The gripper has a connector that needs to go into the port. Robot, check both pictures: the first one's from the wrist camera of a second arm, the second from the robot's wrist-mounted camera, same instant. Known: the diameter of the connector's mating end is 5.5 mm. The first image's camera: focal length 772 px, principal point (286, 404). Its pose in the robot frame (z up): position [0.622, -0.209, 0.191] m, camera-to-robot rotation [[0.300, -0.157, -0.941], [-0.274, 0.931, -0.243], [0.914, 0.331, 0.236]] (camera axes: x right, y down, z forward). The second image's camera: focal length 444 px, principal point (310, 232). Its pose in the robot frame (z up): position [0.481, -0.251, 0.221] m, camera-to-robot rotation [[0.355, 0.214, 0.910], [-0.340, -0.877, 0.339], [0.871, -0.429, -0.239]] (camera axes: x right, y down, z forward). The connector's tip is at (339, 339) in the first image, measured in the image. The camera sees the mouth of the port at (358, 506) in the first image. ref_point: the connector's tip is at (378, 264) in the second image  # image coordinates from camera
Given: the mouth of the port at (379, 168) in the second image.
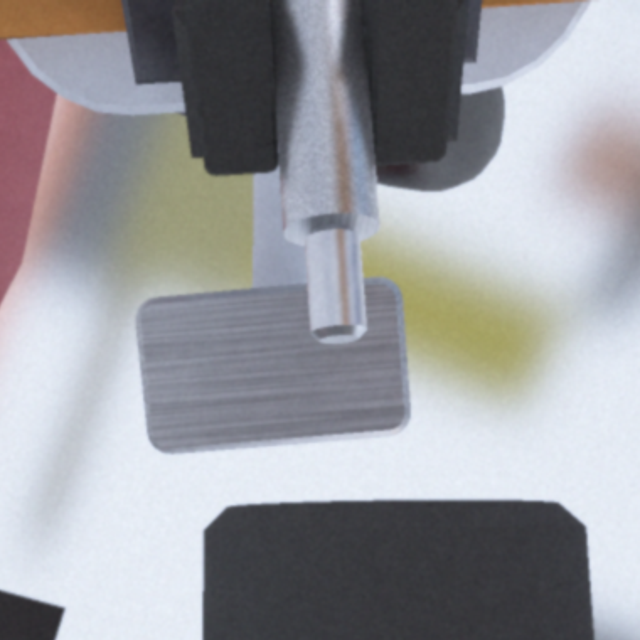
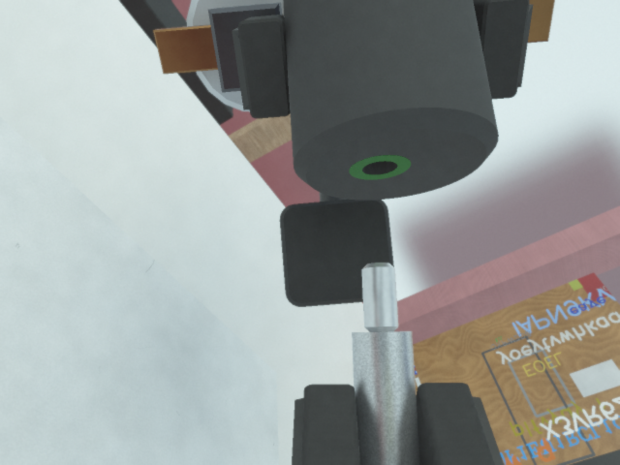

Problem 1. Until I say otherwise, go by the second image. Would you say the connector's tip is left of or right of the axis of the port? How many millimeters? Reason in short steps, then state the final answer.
Tip at (378, 264), port at (379, 168)
Gap along the axis ≈ 16.1 mm
Pushed straight in, it lands at (368, 174)
Its miss has a component of 11.9 px left
Scale that way ≈ 5.85 px/mm
Offset = 11.9 / 5.85 = 2.0 mm
Answer: left, 2.0 mm

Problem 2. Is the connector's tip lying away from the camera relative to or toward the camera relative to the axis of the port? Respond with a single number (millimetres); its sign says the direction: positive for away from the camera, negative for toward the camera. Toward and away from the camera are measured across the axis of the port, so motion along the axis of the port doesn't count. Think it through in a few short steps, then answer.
The second image: tip at (378, 264), port at (379, 168)
The first image: tip at (339, 339), port at (358, 506)
Let g be the gap along the axis, d the offset away from the second image's camera, and s the offset to the right in the second image
s ≈ -2.0 mm
In the second image it looks 15.7 mm out along the axis: 0.93 g + 0.37 d + 0.01 s = 15.7
In the first image it looks 16.2 mm out along the axis: 1.0 g + 0.03 d - 0.01 s = 16.2
Solving: g = 16.1 mm, d = 2.0 mm
Answer: 2.0
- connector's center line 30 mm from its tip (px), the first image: (318, 52)
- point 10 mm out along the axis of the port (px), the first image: (356, 405)
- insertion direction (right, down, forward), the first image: [0.01, 0.99, -0.16]
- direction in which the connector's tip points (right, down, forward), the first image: [0.06, 0.99, -0.13]
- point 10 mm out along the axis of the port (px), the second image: (386, 224)
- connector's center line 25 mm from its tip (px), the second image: (386, 424)
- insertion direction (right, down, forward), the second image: [-0.07, -0.97, 0.25]
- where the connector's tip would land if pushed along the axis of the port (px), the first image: (342, 506)
